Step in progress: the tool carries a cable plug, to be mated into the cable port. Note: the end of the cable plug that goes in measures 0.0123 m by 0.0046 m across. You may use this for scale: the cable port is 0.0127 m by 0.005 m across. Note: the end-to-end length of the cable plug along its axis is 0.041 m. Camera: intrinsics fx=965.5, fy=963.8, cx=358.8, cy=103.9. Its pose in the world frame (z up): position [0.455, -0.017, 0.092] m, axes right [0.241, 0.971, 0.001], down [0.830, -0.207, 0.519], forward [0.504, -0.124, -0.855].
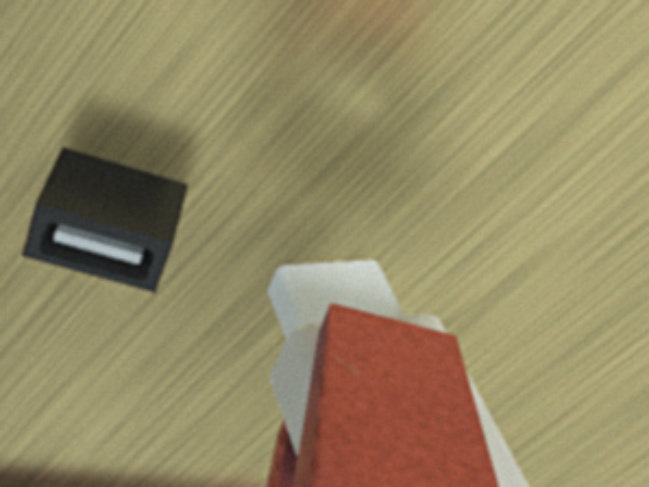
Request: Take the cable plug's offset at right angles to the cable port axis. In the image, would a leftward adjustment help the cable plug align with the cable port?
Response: Yes

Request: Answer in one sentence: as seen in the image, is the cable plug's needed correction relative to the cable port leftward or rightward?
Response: Its needed correction is leftward.

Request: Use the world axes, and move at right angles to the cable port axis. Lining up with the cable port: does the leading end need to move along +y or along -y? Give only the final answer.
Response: -y

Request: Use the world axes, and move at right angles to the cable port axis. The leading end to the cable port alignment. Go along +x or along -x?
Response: -x

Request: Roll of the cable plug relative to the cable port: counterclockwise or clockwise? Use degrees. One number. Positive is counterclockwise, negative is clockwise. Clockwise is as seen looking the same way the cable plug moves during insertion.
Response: 3

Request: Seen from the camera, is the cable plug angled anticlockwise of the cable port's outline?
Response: Yes

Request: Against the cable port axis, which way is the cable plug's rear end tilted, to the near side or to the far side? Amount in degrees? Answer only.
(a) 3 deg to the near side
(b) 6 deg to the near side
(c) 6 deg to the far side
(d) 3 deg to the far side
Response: c

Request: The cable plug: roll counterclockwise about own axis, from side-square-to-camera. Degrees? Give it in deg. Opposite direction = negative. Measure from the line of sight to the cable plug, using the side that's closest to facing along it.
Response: -33

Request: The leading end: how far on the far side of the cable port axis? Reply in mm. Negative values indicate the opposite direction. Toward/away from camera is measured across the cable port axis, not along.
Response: -7

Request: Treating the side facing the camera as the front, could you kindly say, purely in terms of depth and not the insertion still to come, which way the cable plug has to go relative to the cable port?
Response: Toward the back

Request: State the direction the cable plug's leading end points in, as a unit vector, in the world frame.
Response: [-0.26, -0.31, -0.91]

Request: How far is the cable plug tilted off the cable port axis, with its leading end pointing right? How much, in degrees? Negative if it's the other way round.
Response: -23

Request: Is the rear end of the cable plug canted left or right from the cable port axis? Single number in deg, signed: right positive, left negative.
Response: 23
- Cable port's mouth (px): (96, 252)
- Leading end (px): (322, 275)
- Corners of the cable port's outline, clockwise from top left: (45, 220), (156, 251), (145, 282), (36, 252)
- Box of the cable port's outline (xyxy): [36, 220, 156, 282]
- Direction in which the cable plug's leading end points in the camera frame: [-0.36, -0.63, 0.69]
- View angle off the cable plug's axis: 54 deg
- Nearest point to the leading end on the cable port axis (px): (85, 282)
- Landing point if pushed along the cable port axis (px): (324, 245)
